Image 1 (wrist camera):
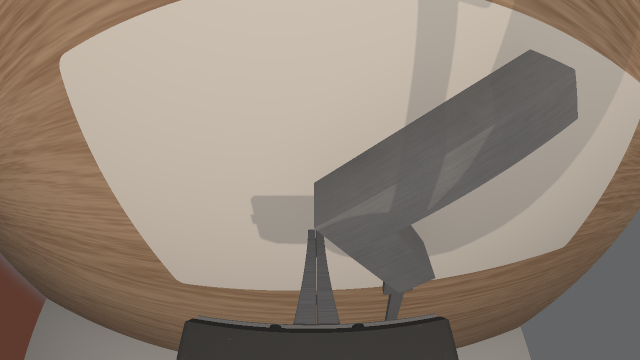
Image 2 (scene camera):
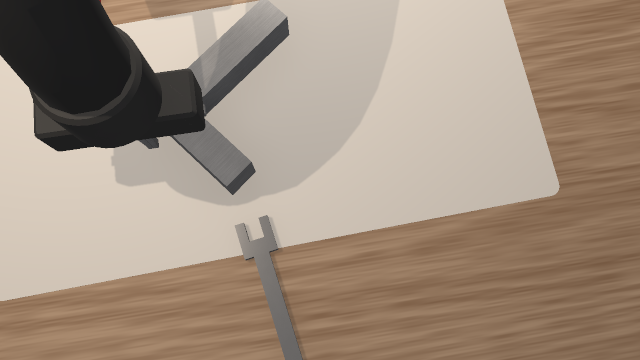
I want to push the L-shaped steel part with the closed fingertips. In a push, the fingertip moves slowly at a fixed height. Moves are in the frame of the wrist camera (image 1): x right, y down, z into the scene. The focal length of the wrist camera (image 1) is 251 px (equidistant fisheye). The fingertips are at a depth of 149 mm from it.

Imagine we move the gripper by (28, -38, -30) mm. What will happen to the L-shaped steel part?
It slides, and turns clockwise by about 20° (seen from above).
